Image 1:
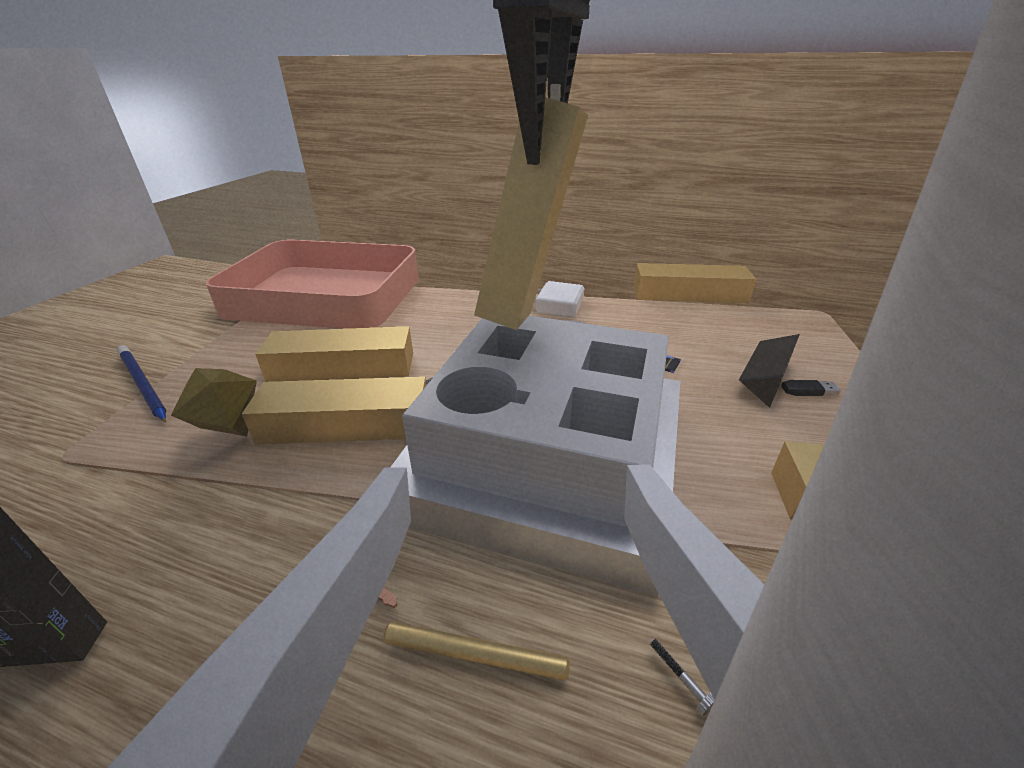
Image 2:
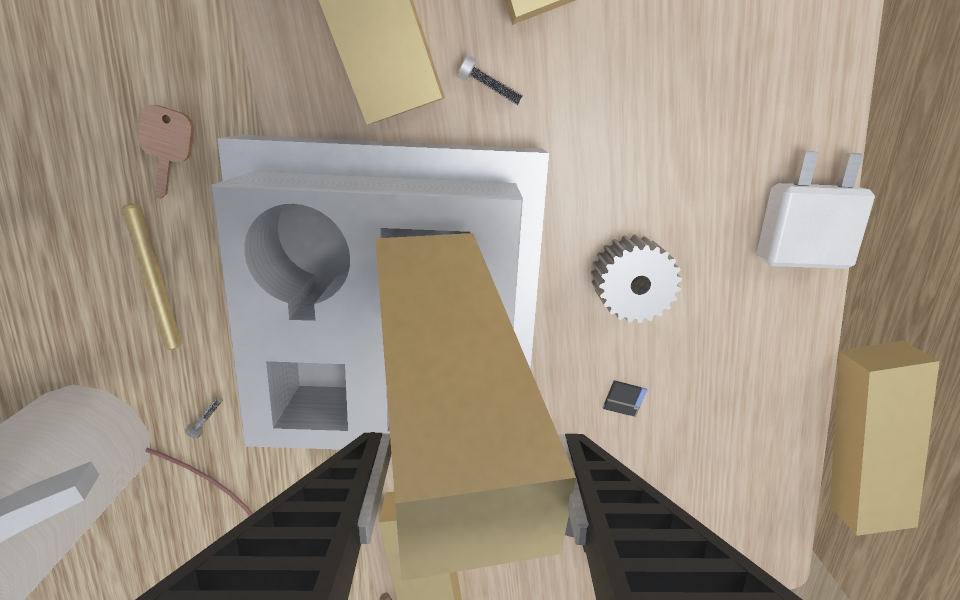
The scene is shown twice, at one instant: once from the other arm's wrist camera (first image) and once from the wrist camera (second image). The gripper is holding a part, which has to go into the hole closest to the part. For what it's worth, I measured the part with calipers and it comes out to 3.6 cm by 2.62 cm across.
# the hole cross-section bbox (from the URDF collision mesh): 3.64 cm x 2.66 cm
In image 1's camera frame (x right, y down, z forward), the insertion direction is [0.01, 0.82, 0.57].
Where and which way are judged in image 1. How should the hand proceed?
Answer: Swing the part's back end 15° to the left and 7° toward the viewer, pivoting on its leading end. Shift the part 2.3 mm to the right and 2.7 mm toward the viewer. Then push it straight in.
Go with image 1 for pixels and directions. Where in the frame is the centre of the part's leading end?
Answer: [503, 314]
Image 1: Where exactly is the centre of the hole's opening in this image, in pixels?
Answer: [507, 341]
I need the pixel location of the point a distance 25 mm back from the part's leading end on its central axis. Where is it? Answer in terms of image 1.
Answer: [514, 274]
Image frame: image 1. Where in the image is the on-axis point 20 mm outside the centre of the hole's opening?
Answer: [507, 312]
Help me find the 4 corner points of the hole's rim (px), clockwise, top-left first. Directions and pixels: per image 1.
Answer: [497, 325], [536, 331], [519, 360], [477, 353]
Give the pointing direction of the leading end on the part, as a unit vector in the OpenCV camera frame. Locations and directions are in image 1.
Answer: [-0.25, 0.86, 0.45]
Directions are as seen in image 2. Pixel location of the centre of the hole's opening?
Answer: [425, 261]
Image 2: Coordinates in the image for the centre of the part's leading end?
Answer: [425, 266]
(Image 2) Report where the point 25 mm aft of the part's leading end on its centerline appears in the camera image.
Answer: [433, 302]
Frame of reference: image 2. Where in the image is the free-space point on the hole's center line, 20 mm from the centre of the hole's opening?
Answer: [420, 276]
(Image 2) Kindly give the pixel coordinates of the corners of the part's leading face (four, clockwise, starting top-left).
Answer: [375, 238], [473, 233], [471, 292], [380, 299]
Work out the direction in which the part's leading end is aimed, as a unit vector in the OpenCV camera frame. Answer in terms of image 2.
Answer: [-0.19, -0.54, 0.82]
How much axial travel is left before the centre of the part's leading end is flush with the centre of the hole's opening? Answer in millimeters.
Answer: 17.5 mm
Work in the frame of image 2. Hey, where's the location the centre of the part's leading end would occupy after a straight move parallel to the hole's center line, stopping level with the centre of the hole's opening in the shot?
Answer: [429, 254]
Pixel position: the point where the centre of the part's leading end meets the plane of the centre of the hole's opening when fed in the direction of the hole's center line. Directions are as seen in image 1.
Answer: [504, 339]
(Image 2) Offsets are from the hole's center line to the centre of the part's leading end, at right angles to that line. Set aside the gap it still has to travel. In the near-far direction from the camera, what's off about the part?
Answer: It's too near the camera.
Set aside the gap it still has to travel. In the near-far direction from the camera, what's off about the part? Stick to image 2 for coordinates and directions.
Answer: It's too near the camera.
